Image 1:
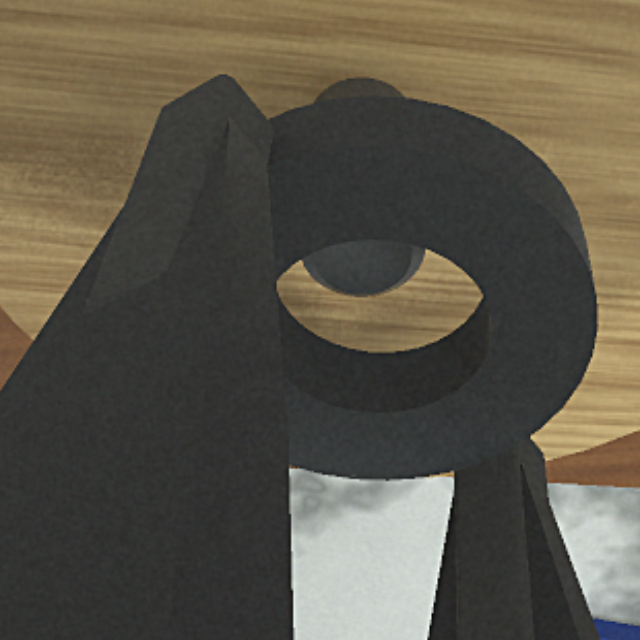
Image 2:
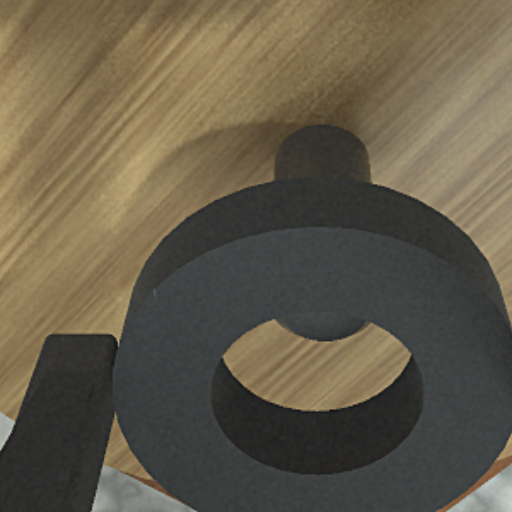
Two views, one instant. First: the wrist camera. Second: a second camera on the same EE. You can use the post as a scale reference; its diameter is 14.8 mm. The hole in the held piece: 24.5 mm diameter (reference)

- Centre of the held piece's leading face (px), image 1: (380, 272)
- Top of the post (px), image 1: (362, 255)
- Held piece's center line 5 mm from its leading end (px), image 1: (378, 301)
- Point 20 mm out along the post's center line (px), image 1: (364, 375)
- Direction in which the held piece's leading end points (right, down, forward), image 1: [0.00, -0.55, 0.84]
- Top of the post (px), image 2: (325, 308)
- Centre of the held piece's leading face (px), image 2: (316, 336)
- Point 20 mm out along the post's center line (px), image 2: (328, 446)
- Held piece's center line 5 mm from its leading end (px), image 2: (316, 366)
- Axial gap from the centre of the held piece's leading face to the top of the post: 3.1 mm
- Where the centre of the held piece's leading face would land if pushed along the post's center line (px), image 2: (316, 317)
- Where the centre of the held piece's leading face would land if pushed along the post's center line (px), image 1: (379, 256)
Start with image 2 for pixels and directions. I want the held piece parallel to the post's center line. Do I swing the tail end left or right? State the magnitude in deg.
0°
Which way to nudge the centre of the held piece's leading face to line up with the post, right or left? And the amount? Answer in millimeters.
Right, 1.1 mm
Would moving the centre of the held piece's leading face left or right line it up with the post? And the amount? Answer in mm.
Right, 1.1 mm
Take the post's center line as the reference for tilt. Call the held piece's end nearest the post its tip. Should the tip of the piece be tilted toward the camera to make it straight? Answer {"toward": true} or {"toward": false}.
{"toward": true}
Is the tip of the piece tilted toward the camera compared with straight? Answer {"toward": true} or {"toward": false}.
{"toward": false}
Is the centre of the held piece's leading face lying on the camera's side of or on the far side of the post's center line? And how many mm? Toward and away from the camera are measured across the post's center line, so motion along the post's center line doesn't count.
Far side, 1.6 mm
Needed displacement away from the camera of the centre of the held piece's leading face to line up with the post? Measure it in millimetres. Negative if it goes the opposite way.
-1.6
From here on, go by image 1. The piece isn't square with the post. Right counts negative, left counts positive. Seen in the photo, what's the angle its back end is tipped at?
3°
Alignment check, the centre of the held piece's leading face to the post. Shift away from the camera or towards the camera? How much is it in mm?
Towards, 0.1 mm
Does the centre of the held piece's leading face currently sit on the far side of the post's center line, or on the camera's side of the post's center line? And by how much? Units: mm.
Far side, 0.1 mm
